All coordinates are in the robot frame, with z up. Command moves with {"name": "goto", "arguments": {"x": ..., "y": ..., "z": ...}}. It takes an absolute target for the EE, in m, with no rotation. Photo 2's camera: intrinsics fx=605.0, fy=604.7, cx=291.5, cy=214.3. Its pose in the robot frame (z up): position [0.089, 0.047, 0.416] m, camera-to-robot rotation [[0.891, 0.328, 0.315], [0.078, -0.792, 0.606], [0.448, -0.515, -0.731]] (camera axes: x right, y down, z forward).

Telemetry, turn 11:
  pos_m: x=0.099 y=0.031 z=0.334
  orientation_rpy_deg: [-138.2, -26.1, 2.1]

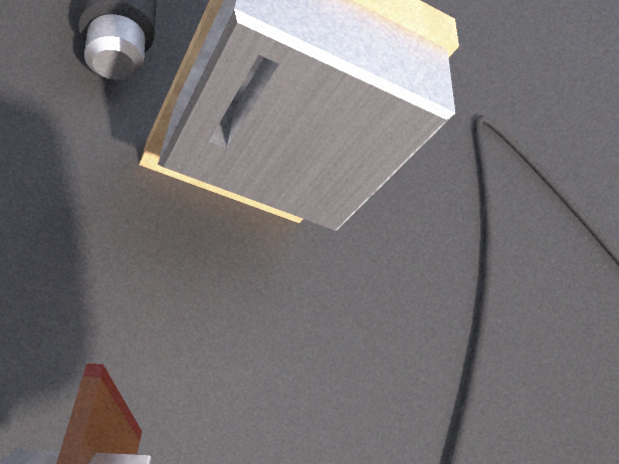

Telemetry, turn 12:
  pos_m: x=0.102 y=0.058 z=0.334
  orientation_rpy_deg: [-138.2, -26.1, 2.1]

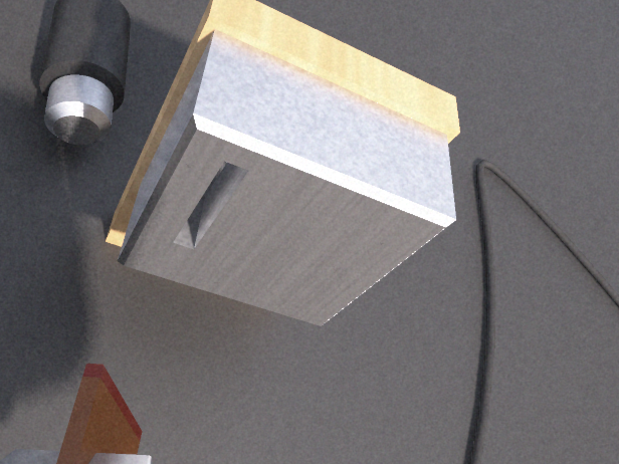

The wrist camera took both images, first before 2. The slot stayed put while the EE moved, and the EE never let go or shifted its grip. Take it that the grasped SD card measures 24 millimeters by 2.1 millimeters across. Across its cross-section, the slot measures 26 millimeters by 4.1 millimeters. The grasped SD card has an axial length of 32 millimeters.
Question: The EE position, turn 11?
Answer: x=0.099 y=0.031 z=0.334
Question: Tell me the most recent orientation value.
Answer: [-138.2, -26.1, 2.1]
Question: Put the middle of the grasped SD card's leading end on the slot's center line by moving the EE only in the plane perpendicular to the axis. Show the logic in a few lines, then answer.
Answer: Now at x=0.102 y=0.058 z=0.334
Move by x=0.007 y=0.000 z=0.001
x: 0.102 + 0.007 = 0.109
y: 0.058 + 0.000 = 0.058
z: 0.334 + 0.001 = 0.335
Answer: {"name": "goto", "arguments": {"x": 0.109, "y": 0.058, "z": 0.335}}
